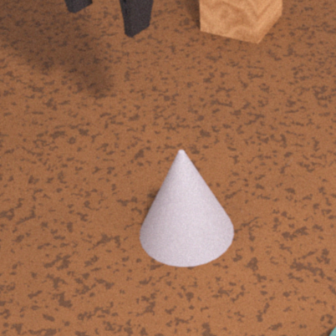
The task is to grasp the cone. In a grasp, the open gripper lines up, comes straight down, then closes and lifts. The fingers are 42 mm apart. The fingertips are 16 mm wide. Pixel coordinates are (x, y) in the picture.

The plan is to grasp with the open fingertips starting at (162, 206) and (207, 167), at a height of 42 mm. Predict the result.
It's held firmly, and lifts cleanly.
